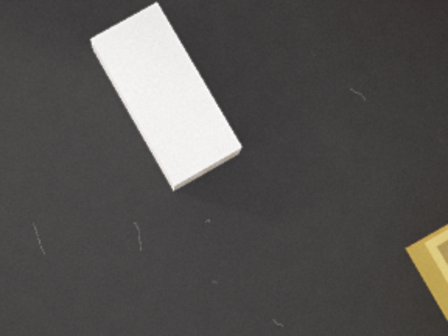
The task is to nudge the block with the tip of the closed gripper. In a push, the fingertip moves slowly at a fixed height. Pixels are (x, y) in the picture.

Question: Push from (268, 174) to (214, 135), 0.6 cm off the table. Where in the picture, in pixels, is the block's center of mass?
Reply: (165, 97)

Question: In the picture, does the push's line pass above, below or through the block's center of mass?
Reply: Through it

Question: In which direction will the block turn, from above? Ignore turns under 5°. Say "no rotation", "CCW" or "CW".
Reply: no rotation
